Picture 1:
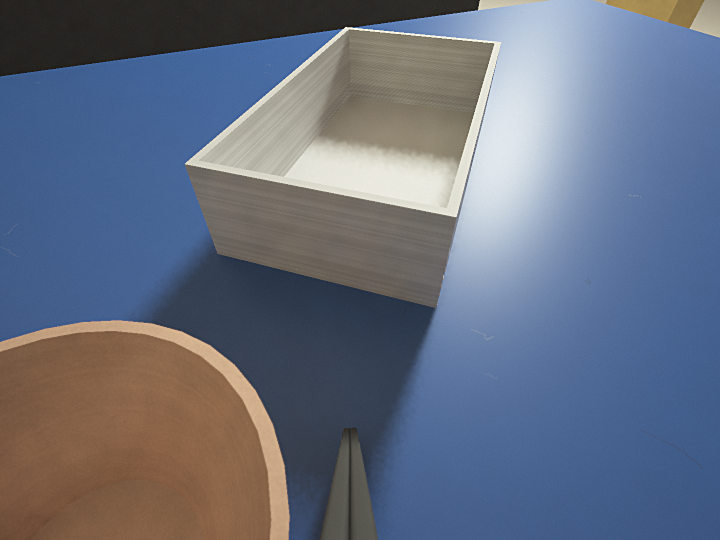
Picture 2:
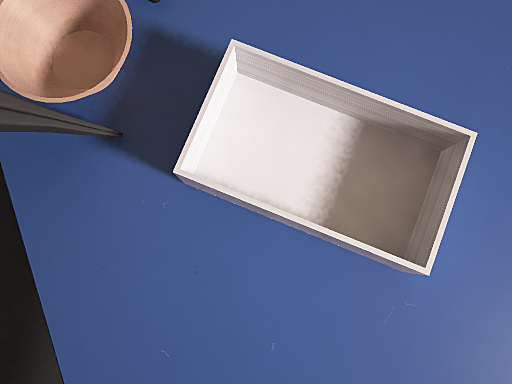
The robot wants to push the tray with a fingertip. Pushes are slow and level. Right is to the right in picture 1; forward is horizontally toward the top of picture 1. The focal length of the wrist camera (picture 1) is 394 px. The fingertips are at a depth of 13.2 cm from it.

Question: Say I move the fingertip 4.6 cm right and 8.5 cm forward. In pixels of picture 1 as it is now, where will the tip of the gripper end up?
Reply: (449, 253)

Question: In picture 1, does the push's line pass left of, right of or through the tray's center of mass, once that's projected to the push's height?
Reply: Right of it

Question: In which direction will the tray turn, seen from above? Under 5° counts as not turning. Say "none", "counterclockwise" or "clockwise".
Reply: counterclockwise

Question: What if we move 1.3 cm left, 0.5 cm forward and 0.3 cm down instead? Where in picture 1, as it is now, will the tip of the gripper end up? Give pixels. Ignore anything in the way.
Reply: (313, 421)

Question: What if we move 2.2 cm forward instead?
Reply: (351, 371)
